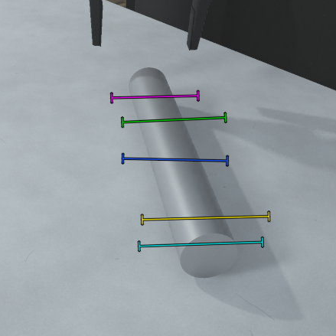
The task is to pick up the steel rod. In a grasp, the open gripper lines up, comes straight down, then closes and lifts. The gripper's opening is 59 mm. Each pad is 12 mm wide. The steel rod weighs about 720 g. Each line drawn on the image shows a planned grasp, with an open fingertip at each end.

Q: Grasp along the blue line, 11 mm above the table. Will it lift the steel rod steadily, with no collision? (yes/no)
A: yes
